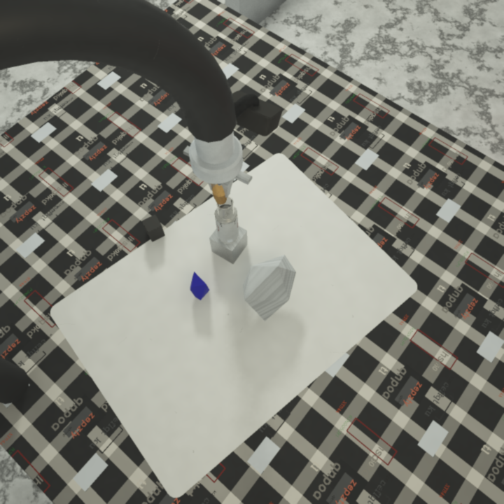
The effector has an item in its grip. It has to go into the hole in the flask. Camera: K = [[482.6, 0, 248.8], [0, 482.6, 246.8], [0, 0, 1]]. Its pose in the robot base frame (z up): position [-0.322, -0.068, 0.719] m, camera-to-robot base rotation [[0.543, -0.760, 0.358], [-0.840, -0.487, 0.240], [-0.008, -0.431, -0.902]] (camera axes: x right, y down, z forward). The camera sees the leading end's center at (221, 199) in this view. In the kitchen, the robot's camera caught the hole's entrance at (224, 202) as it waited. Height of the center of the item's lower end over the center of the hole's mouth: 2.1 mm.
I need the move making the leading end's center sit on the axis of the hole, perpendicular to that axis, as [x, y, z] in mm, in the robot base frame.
[0.7, -5.6, 0.0]
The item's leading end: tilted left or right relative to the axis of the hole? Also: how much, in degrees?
0°
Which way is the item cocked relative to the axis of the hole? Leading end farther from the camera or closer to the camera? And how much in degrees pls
0°
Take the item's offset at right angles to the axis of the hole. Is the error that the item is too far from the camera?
Yes
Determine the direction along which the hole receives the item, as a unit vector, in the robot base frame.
[0.00, 0.00, -1.00]
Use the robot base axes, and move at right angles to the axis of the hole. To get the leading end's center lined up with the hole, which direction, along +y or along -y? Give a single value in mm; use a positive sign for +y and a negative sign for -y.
-6
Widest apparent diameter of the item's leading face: 11 px
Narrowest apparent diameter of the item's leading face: 9 px
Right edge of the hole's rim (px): (232, 201)
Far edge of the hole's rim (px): (224, 196)
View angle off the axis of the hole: 31°
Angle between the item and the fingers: 0°
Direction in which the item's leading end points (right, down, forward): [0.01, 0.43, 0.90]
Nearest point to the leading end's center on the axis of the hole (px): (224, 201)
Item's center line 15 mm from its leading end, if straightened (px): (220, 193)
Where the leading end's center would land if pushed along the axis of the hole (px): (221, 200)
